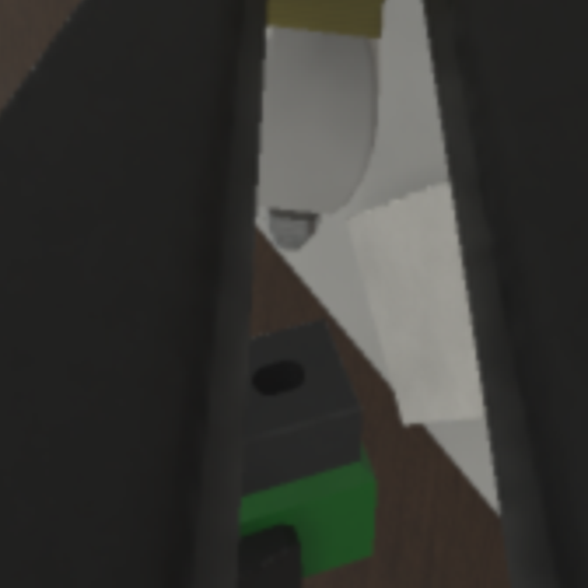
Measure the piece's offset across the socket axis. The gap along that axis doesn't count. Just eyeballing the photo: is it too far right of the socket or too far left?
It's too far right.
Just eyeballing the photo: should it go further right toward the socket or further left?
It should go further left.
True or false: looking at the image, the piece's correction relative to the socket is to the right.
False
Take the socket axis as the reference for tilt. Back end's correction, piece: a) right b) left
b
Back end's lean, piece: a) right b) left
a
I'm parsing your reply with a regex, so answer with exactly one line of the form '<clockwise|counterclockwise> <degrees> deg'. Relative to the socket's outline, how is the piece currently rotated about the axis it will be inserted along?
clockwise 21 deg
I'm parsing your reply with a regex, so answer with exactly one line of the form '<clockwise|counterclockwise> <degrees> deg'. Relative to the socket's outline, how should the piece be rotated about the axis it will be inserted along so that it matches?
counterclockwise 21 deg
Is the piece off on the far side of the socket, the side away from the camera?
No
